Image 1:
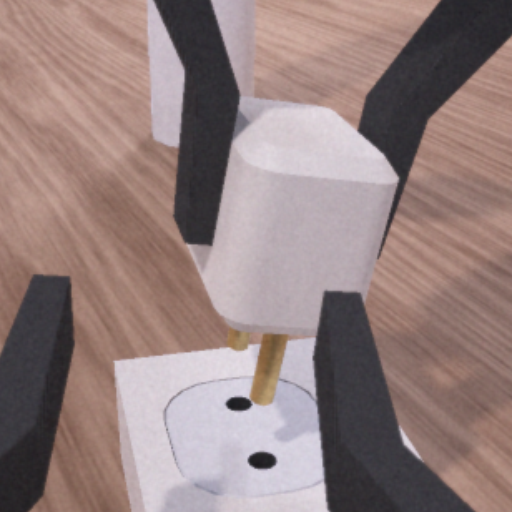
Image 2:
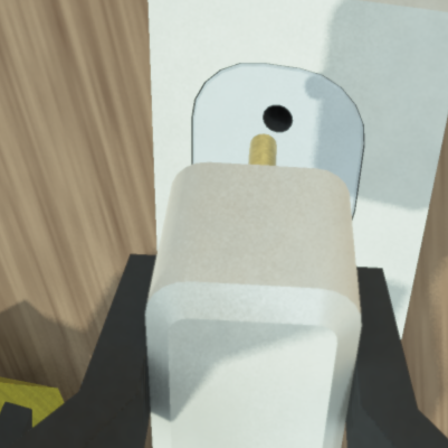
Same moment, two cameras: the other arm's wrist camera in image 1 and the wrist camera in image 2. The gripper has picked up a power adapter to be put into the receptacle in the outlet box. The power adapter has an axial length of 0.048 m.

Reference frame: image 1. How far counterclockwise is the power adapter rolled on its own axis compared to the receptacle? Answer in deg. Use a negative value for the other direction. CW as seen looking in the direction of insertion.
0

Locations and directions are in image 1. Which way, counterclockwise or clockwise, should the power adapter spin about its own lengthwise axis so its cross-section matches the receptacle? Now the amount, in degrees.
0°

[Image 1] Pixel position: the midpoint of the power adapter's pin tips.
[248, 372]

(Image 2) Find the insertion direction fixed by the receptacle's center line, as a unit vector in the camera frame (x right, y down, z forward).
[0.20, -0.60, 0.77]

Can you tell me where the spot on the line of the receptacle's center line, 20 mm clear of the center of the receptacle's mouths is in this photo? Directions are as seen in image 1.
[250, 340]

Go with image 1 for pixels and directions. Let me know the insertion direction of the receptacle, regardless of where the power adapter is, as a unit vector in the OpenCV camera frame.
[0.01, 0.89, 0.46]

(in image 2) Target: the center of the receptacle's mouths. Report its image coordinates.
[274, 166]

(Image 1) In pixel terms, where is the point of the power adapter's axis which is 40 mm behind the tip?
[292, 170]

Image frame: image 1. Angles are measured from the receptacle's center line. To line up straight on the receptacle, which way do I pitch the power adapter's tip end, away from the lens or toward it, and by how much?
Away from the lens, 2°

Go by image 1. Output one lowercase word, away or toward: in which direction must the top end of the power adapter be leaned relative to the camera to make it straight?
toward

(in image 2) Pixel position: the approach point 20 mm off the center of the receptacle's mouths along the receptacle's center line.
[249, 228]

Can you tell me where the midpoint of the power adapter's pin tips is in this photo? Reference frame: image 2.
[260, 193]

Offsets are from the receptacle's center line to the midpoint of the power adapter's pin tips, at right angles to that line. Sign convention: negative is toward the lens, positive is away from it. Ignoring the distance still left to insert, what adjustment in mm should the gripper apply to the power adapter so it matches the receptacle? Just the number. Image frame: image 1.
-1.7

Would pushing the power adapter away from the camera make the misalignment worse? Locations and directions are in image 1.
Yes

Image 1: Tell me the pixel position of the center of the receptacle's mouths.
[250, 430]

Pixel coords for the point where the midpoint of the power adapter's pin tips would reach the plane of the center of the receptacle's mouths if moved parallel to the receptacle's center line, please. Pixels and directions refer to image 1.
[248, 425]

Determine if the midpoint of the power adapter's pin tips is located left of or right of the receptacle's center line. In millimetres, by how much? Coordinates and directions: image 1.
Left, 0.4 mm

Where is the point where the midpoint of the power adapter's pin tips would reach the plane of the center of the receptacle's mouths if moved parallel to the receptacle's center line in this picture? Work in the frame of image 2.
[275, 157]

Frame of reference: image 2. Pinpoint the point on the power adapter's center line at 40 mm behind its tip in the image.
[251, 364]
